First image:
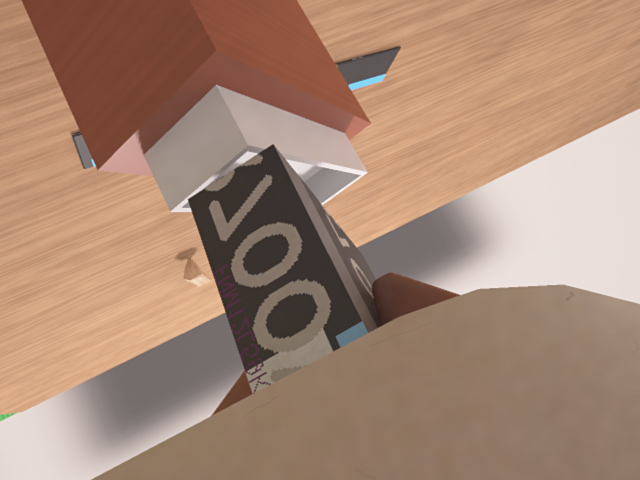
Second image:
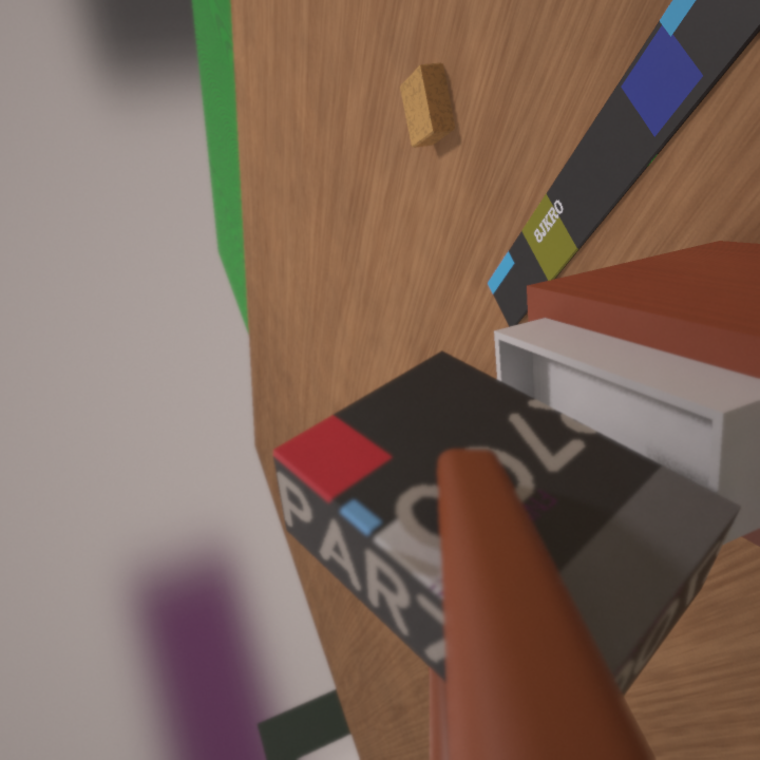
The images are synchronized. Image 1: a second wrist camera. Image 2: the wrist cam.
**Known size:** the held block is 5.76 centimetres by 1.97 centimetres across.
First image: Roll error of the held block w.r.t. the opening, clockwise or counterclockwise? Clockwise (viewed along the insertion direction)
clockwise

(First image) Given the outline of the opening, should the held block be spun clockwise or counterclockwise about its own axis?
counterclockwise

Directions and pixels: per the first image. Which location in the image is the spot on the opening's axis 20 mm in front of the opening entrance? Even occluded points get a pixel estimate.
(322, 254)

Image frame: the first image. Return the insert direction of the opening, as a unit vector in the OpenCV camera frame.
[-0.47, -0.86, 0.21]

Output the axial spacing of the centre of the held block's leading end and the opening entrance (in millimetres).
12.9

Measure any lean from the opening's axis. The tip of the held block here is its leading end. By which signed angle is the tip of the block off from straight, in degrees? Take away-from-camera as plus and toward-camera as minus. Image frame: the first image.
+19°

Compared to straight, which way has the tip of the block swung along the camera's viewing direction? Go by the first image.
Away from the camera

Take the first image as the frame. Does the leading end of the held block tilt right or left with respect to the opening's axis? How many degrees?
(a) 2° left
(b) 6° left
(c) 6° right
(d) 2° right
d

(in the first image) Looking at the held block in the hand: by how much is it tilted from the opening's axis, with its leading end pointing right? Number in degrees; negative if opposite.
2

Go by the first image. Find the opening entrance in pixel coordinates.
(286, 188)

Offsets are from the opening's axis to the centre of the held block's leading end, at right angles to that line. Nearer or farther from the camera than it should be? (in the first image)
nearer

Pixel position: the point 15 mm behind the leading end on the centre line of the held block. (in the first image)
(315, 281)

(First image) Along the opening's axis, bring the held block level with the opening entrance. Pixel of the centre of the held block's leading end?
(267, 185)

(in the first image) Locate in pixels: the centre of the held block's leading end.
(291, 230)

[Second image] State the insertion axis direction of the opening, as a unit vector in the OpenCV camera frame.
[0.91, -0.25, 0.33]

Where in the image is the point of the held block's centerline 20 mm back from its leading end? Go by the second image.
(491, 515)

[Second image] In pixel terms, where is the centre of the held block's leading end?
(560, 455)

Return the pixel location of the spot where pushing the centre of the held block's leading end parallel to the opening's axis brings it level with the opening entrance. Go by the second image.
(616, 436)

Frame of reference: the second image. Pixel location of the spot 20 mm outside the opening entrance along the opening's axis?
(499, 447)

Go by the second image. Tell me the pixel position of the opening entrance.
(583, 419)
